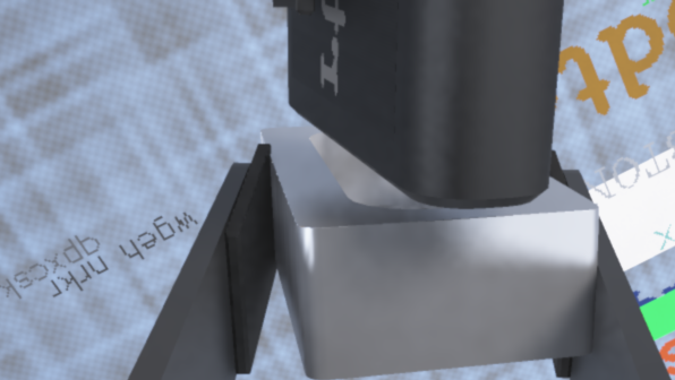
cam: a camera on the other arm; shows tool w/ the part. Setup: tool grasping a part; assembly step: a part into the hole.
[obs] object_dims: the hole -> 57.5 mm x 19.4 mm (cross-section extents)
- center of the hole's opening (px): (400, 160)
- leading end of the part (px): (399, 147)
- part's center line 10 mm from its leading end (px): (401, 57)
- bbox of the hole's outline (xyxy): [310, 127, 518, 208]
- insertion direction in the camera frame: [0.01, 0.95, 0.31]
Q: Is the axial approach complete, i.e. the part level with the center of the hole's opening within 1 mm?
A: no
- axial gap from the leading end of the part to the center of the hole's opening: 5 mm
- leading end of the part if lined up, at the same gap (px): (399, 124)
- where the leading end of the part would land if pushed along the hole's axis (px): (400, 188)
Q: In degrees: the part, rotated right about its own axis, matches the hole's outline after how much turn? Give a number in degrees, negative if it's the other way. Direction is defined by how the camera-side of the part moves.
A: -9
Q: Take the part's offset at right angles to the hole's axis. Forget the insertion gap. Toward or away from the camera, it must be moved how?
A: Away from the camera
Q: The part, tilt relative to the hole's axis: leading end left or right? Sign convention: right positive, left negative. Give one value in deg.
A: -3
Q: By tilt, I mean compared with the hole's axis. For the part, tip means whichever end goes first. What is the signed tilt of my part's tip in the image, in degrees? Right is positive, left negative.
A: -3°
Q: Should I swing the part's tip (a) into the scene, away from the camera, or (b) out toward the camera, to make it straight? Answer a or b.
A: b
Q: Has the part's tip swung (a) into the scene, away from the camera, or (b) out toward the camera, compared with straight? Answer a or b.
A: a
